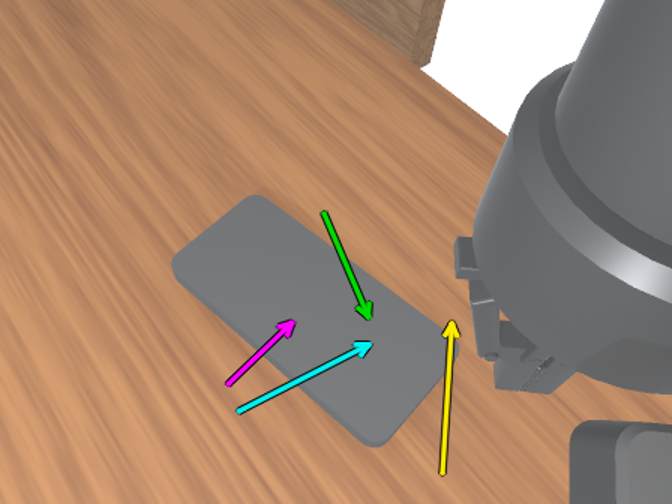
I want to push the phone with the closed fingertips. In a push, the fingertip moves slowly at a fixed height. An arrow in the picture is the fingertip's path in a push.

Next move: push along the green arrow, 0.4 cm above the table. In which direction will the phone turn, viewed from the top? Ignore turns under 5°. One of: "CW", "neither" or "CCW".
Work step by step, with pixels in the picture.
The push goes from [323, 213] to [368, 316].
In the picture, it goes mostly down.
The center of mass is at [308, 306].
The push's line passes right of the center of mass.
Pushing down, right of the center of mass, turns it clockwise.
Answer: CW
